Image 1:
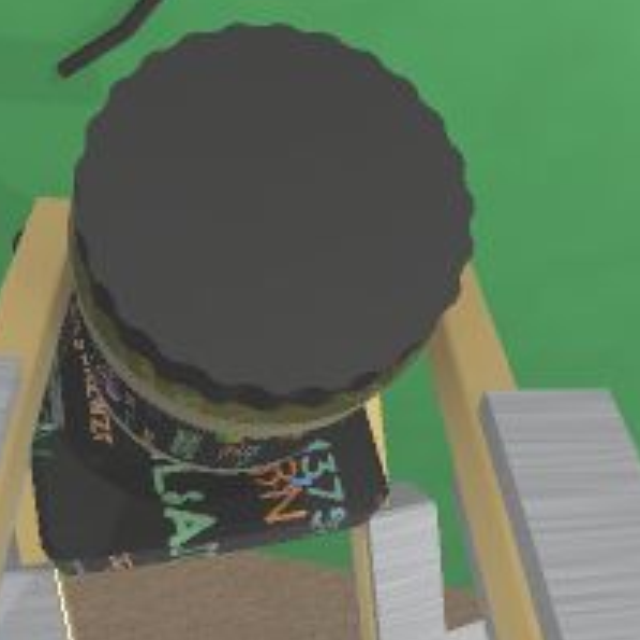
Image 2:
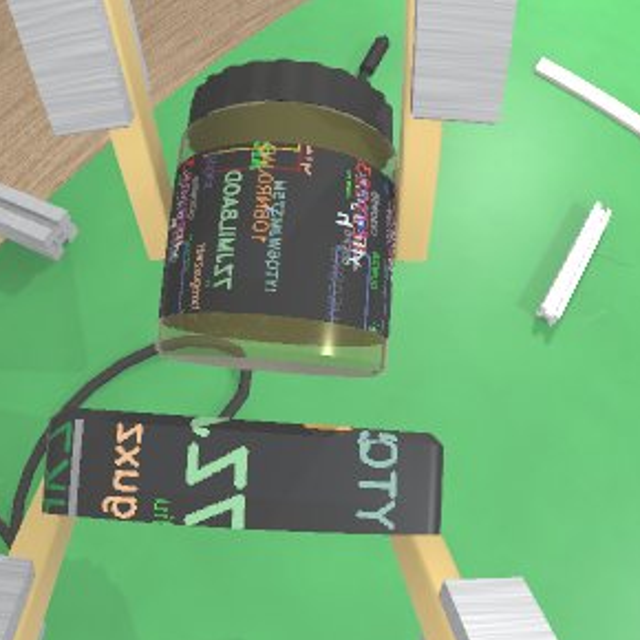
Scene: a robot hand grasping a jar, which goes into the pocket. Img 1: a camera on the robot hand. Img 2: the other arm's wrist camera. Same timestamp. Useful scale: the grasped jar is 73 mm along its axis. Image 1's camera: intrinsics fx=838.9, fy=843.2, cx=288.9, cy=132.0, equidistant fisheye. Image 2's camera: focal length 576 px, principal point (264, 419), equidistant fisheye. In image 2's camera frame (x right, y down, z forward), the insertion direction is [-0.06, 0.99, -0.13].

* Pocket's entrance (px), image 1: (184, 363)
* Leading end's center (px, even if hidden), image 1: (223, 337)
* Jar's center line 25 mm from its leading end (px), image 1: (237, 300)
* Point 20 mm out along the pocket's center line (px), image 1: (186, 326)
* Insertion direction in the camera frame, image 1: [-0.13, 0.64, 0.76]
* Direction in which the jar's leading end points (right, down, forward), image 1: [-0.18, 0.50, 0.85]
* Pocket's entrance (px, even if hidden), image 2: (235, 439)
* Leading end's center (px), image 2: (270, 366)
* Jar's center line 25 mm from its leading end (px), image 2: (278, 272)
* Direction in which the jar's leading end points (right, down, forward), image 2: [-0.09, 1.00, 0.04]
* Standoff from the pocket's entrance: 19.2 mm
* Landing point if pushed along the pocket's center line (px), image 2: (265, 440)
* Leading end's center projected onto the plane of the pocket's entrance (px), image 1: (218, 372)
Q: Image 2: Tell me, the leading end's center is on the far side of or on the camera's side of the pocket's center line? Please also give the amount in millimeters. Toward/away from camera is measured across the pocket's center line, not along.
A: 2.7 mm to the camera's side
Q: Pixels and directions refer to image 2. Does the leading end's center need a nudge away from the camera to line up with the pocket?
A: Yes
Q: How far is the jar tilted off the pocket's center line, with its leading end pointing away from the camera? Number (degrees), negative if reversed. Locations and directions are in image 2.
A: +10
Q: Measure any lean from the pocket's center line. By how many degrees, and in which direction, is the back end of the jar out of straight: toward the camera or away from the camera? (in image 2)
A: 10°, toward the camera
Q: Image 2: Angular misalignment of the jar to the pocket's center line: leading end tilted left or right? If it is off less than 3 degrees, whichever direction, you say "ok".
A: ok
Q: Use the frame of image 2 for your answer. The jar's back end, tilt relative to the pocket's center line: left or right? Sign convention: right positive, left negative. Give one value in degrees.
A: +1
